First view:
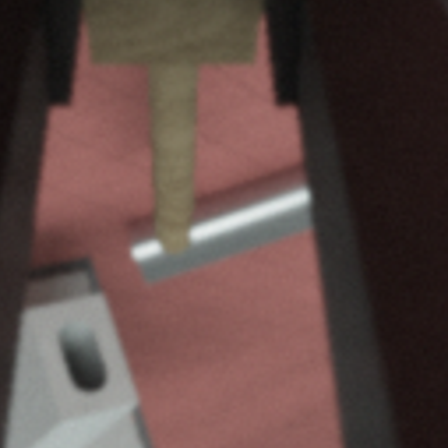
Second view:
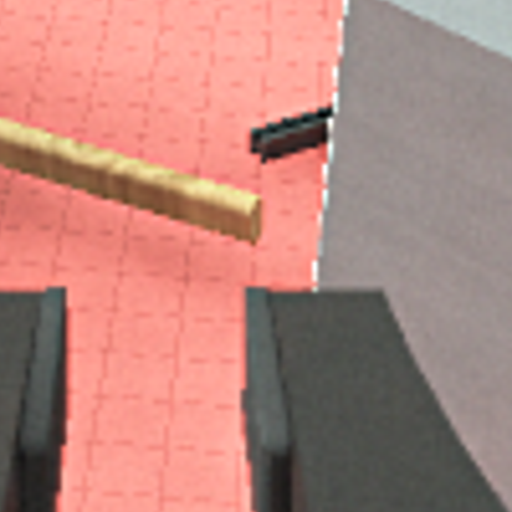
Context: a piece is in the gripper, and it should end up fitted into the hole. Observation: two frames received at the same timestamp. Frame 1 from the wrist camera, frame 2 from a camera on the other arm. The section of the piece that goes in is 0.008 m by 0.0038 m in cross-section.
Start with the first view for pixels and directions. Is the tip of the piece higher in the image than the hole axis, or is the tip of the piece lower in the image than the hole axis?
higher
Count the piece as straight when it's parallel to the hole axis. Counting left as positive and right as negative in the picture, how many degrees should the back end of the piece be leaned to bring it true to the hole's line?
-18°
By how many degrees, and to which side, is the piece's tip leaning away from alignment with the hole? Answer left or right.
18 degrees, right
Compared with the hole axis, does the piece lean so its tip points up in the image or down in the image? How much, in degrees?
6° up
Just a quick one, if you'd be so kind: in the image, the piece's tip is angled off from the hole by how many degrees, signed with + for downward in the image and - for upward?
-6°
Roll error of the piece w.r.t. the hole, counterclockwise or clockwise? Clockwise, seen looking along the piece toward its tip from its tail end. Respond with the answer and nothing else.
clockwise
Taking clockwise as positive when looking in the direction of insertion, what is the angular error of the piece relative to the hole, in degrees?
18°
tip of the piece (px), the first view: (173, 216)
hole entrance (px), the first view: (82, 356)
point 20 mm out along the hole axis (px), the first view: (133, 305)
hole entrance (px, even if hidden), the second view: (349, 258)
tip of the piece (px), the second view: (257, 220)
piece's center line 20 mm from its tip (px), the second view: (122, 179)
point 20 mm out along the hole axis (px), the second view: (230, 190)
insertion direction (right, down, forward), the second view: [0.71, 0.39, -0.58]
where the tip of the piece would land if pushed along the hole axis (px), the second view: (379, 290)
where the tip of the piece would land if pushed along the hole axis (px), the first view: (117, 278)
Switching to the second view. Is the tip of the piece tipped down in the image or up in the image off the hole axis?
up
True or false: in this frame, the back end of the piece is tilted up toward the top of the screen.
False
